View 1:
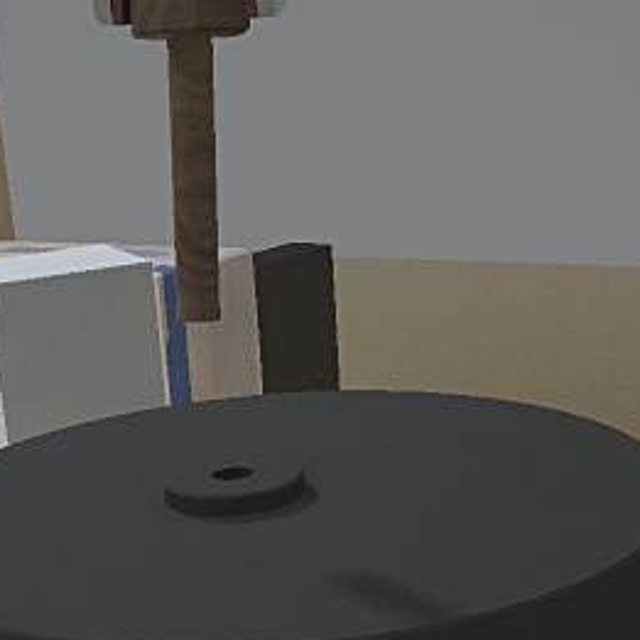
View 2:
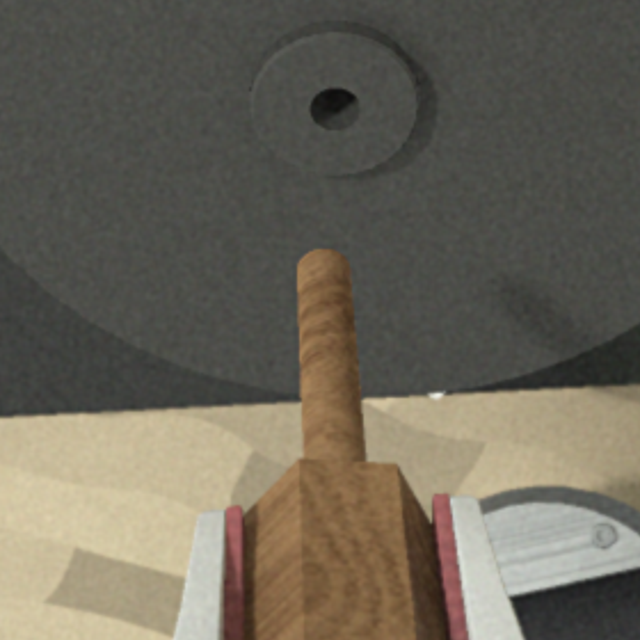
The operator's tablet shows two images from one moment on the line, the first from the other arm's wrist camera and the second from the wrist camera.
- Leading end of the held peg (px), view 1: [198, 319]
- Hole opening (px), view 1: [233, 473]
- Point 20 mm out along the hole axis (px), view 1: [220, 319]
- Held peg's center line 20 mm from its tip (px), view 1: [193, 148]
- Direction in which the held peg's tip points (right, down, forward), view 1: [0.03, 0.96, 0.28]
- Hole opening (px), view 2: [335, 109]
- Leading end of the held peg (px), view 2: [323, 270]
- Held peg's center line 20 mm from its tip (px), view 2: [331, 408]
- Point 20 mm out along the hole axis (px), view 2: [336, 226]
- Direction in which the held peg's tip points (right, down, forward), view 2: [-0.04, -0.62, 0.79]
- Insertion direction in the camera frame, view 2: [0.00, -0.67, 0.74]
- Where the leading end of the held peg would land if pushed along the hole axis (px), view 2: [323, 145]
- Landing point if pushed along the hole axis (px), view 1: [213, 484]

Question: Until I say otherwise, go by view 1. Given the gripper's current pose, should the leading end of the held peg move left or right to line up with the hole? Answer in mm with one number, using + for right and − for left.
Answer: 2.6

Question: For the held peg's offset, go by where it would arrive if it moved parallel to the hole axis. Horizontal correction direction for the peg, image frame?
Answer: right

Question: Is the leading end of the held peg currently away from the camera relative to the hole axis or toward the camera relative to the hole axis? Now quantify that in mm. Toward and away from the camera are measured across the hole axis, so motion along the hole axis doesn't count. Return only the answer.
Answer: 4.1 mm toward

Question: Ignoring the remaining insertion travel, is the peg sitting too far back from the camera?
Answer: No.

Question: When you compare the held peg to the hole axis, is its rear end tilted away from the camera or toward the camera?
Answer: Away

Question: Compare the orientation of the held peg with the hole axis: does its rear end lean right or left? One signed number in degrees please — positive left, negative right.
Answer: -3

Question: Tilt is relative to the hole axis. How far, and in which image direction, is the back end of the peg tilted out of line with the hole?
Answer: 3° to the right
